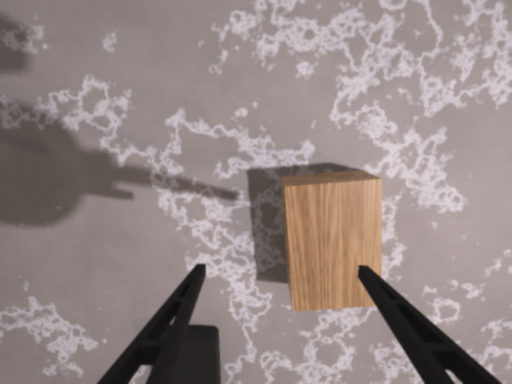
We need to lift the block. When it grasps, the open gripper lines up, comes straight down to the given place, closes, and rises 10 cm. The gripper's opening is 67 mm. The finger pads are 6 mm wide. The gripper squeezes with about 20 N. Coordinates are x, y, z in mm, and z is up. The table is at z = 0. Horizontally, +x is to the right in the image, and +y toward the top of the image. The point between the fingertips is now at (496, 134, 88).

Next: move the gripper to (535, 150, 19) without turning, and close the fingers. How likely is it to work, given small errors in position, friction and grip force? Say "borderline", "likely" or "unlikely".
borderline
